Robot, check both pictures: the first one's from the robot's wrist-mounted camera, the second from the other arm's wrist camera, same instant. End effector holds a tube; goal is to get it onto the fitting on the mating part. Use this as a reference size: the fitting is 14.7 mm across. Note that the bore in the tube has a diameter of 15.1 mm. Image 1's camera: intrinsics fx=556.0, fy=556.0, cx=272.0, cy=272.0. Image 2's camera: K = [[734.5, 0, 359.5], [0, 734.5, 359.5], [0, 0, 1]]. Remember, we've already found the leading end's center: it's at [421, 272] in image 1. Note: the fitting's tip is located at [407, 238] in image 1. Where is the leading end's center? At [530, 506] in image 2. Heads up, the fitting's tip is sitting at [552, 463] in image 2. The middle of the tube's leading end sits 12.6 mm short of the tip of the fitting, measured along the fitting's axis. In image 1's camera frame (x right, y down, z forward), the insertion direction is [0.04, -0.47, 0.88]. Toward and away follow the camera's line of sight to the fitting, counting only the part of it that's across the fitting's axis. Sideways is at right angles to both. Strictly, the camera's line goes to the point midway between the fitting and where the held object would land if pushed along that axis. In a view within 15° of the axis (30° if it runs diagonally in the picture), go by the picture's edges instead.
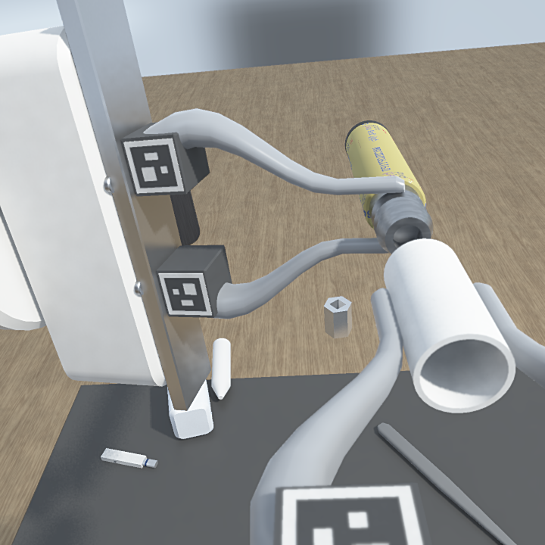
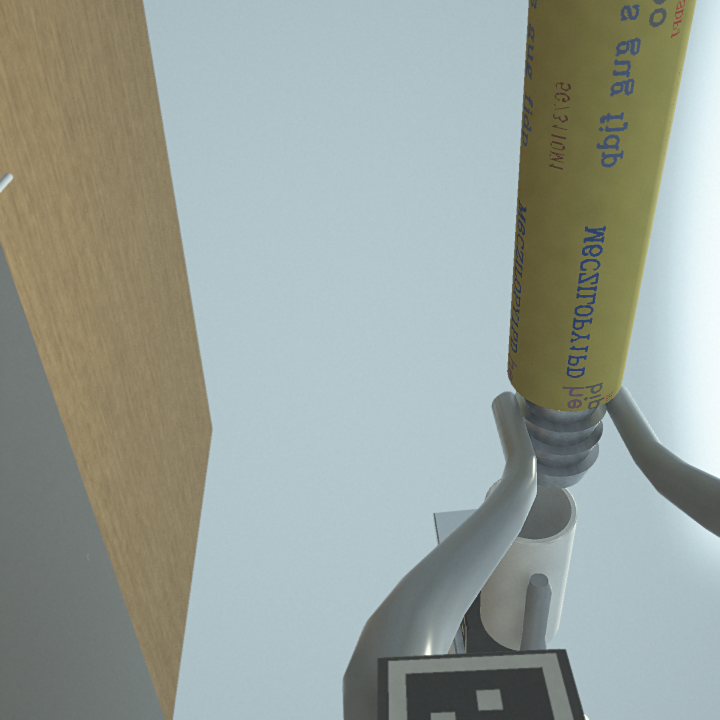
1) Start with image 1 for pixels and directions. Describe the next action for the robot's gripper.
Move the tube 3.1 mm towards the camera. Then push it straight on.
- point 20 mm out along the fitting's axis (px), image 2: [544, 532]
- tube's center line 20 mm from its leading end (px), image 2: [524, 567]
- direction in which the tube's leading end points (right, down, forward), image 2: [-0.09, -0.76, -0.64]
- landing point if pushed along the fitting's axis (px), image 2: [534, 461]
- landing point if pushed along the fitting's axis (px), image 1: [411, 248]
